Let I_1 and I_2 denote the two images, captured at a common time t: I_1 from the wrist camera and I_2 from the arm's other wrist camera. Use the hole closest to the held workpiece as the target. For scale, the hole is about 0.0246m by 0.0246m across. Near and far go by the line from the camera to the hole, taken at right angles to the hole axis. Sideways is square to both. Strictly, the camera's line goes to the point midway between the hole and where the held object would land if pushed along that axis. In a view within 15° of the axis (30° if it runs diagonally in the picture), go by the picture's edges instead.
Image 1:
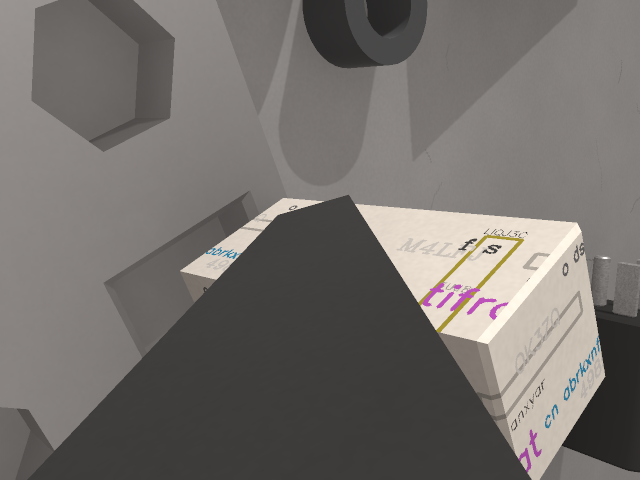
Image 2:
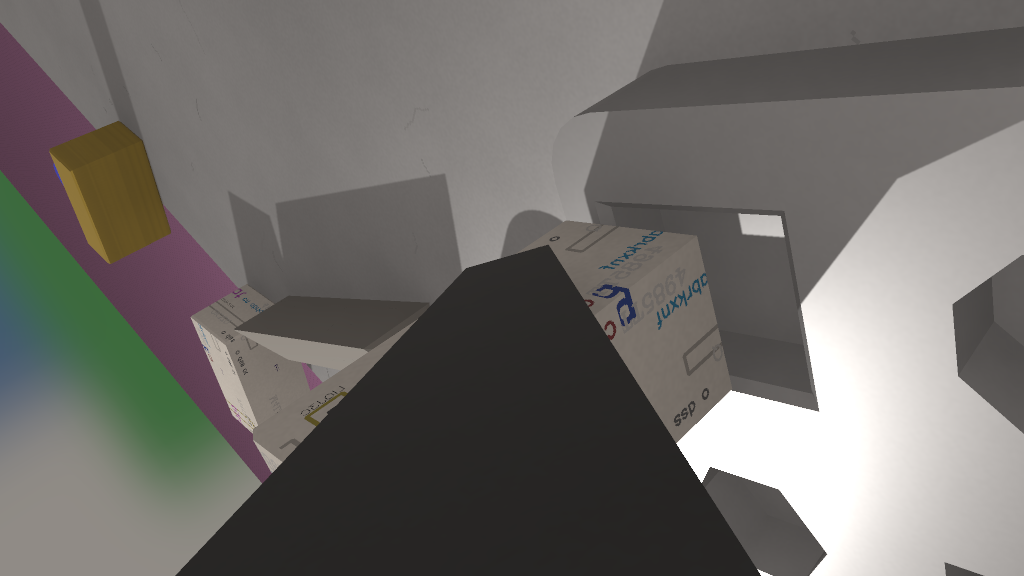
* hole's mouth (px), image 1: (215, 308)
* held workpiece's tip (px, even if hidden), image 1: (256, 291)
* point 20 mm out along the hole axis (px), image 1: (298, 338)
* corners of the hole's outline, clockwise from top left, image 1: (116, 285), (246, 202), (295, 326), (183, 417)
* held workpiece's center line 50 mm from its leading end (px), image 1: (553, 362)
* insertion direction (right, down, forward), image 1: [-0.67, -0.12, 0.74]
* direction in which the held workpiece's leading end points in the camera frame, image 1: [-0.70, -0.09, 0.71]
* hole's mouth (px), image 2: (702, 302)
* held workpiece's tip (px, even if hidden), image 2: (649, 299)
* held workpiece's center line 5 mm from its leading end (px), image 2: (625, 318)
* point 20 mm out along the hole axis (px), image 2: (606, 391)
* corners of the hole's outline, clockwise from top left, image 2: (604, 211), (774, 221), (807, 400), (647, 362)
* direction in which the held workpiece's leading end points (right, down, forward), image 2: [0.71, -0.49, 0.50]
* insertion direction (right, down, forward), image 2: [0.67, -0.50, 0.54]
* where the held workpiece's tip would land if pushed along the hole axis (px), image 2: (658, 291)
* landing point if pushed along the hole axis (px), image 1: (248, 288)
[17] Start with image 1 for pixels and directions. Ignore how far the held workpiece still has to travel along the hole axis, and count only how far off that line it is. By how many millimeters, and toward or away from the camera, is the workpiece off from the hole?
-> 4.9 mm away from the camera.
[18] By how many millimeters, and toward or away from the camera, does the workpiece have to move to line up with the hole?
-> 4.9 mm toward the camera.
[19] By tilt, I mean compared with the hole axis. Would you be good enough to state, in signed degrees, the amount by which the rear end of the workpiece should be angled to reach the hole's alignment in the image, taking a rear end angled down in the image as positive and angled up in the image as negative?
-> +3°
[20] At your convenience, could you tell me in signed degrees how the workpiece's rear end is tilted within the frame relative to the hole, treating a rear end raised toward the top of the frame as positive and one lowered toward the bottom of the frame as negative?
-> +3°
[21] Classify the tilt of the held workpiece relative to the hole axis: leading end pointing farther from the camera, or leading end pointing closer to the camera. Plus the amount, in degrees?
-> closer, 2°
